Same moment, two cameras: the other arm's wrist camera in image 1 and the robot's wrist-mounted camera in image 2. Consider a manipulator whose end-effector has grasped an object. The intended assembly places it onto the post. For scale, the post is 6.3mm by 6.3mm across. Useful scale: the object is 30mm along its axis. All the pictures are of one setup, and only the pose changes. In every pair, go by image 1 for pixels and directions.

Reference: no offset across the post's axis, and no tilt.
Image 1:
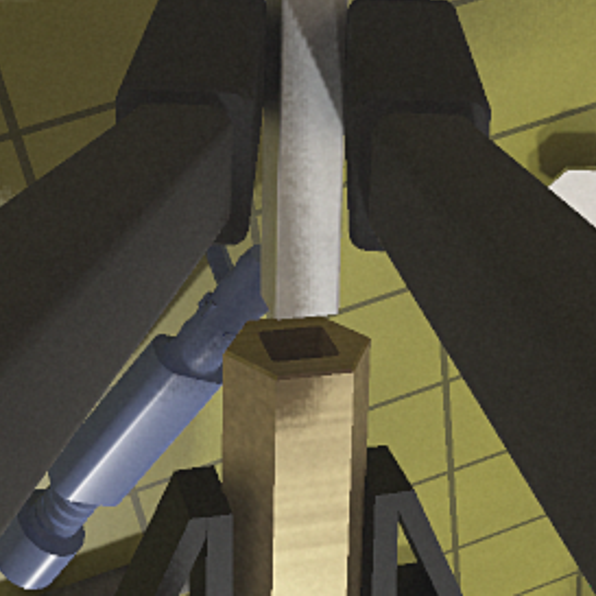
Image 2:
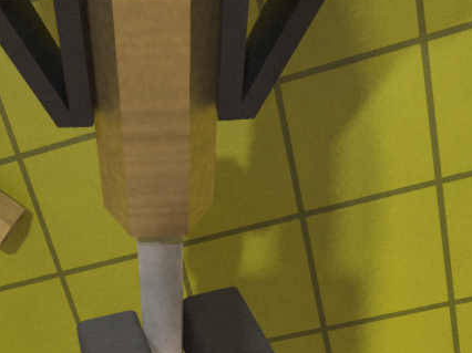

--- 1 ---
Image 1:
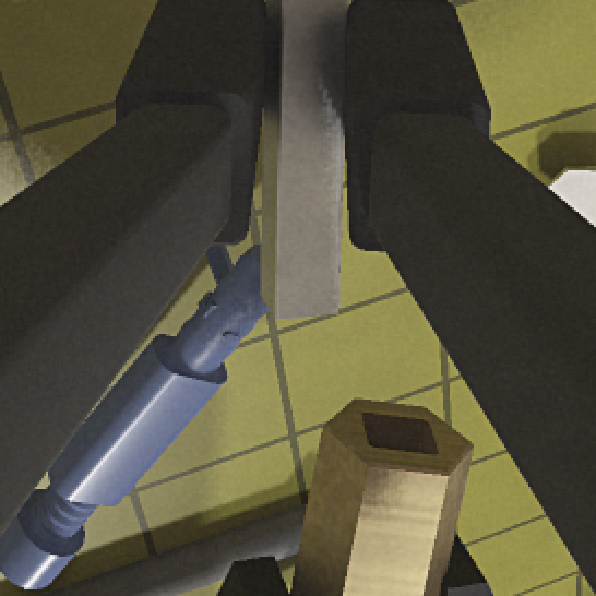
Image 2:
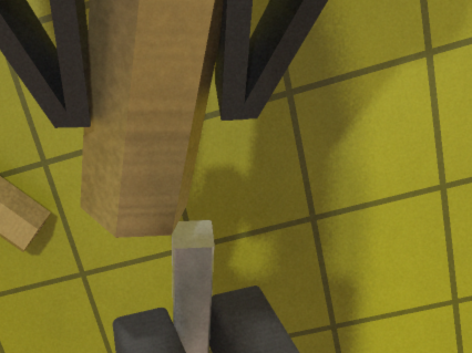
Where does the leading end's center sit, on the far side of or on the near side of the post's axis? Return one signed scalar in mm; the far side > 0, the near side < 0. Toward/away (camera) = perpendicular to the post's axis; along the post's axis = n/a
-4.0
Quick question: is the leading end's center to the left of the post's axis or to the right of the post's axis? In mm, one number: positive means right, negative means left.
+10.0
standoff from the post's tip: 11.1 mm
